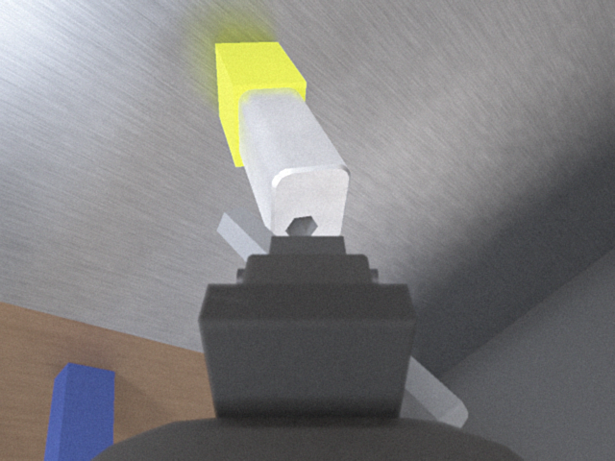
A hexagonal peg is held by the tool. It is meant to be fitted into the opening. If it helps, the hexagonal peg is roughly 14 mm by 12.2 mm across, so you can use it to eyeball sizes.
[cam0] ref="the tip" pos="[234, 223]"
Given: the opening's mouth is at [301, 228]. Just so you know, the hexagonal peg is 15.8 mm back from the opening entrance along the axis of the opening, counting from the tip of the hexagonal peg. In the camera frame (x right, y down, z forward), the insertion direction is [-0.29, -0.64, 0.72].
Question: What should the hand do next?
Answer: Swing the hexagonal peg's rear end 18.9 degrees left and 3.3 degrees farther from the camera, pivoting on its tip. Move the hexagonal peg 23.2 mm right and 28.5 mm farther from the camera. Then push it straight in.
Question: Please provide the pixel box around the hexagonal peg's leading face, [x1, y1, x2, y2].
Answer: [219, 208, 249, 237]
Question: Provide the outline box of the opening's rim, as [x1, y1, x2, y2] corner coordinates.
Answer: [286, 215, 317, 240]
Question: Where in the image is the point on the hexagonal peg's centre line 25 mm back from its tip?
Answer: [271, 259]
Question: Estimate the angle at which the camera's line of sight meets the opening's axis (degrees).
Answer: 43.8
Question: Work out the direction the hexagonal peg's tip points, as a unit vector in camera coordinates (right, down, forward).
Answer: [-0.56, -0.45, 0.69]
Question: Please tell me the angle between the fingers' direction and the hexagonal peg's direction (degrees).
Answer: 34.3
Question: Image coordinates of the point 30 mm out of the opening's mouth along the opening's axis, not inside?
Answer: [324, 279]
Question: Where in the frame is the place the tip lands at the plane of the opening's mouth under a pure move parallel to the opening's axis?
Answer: [227, 196]
